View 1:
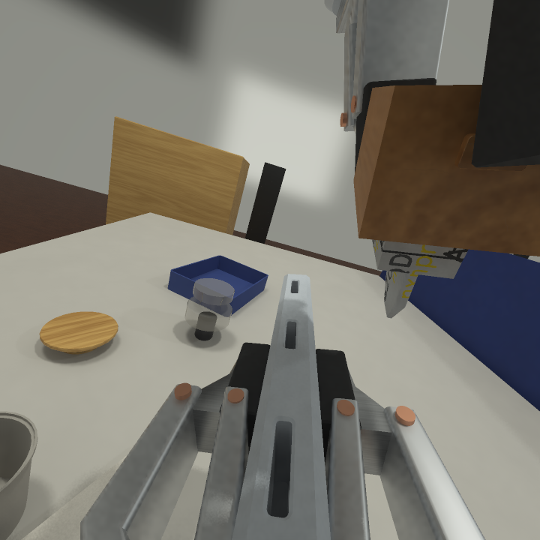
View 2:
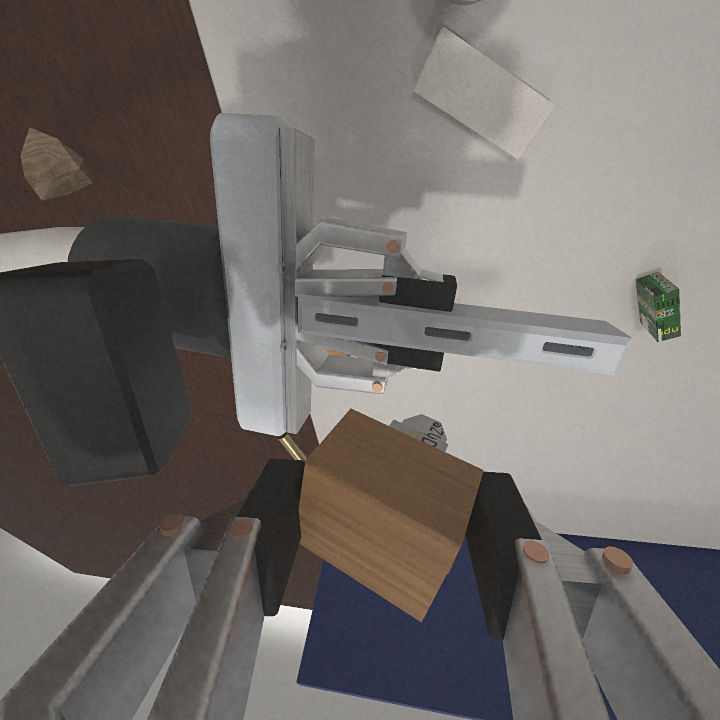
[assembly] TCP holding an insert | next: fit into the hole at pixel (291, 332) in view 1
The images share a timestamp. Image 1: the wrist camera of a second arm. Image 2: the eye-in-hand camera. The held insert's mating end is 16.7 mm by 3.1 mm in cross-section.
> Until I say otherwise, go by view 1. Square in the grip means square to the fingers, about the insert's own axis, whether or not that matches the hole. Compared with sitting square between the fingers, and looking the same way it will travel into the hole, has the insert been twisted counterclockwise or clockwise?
clockwise
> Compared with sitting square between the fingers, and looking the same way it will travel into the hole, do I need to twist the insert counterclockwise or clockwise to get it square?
counterclockwise
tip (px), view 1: [387, 308]
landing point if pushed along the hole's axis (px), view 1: [381, 343]
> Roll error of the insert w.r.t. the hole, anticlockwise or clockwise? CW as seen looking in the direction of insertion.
clockwise
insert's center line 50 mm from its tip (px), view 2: [377, 518]
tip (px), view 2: [430, 419]
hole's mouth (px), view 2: [447, 334]
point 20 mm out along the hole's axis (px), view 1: [294, 279]
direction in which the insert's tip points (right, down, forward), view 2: [0.44, -0.35, 0.83]
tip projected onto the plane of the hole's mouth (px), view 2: [430, 401]
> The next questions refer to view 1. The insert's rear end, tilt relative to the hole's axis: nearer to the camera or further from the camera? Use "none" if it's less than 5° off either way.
nearer
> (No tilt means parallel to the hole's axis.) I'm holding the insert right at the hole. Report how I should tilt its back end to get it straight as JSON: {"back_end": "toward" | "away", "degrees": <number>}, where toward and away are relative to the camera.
{"back_end": "away", "degrees": 16}
